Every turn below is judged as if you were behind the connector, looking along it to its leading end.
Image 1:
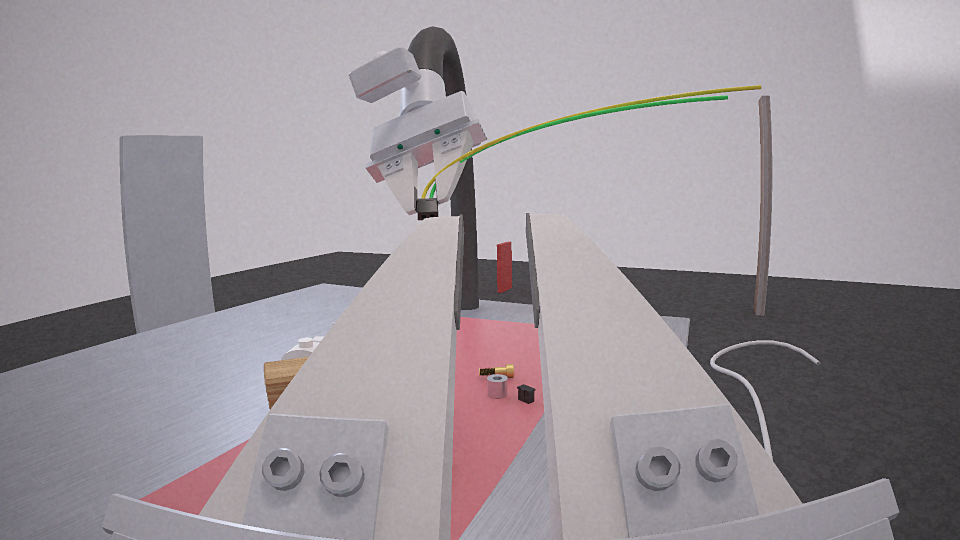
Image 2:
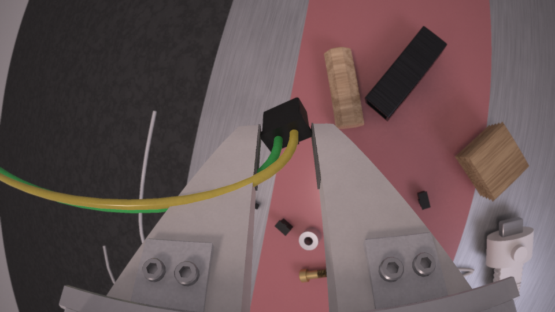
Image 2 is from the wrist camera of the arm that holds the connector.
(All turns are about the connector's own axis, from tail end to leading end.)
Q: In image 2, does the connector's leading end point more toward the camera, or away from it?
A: Away
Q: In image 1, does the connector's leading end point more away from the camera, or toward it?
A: Toward
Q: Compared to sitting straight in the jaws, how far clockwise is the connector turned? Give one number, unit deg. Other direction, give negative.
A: -26
